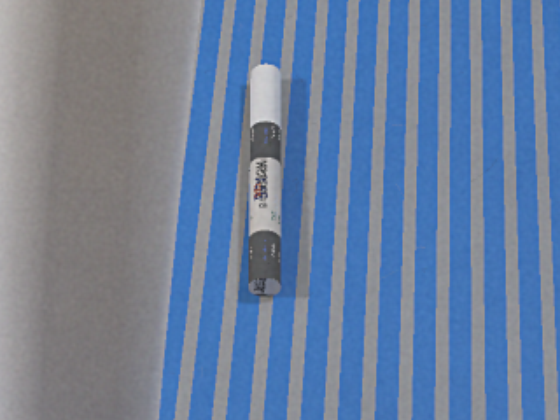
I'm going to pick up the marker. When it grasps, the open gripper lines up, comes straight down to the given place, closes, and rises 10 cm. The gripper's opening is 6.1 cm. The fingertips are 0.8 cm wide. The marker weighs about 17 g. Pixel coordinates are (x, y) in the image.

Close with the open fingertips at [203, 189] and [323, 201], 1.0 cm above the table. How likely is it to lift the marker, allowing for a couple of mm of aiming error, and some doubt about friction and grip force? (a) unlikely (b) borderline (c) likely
b
